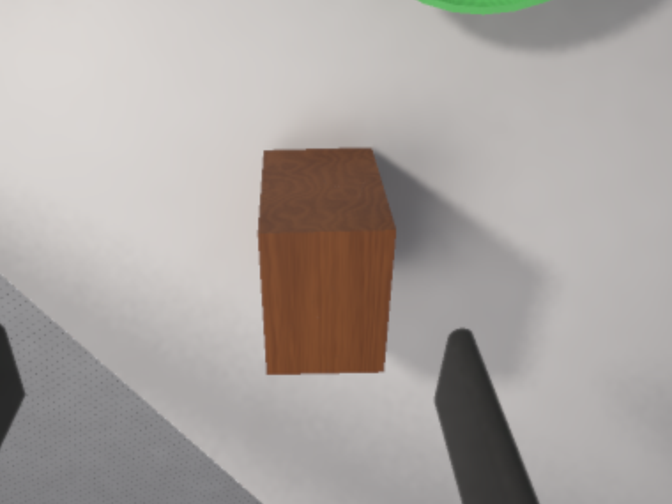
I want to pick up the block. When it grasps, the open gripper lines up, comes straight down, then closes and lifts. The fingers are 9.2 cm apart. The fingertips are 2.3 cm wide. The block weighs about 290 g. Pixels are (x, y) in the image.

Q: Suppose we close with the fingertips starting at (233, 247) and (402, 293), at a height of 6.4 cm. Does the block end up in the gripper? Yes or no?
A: Yes
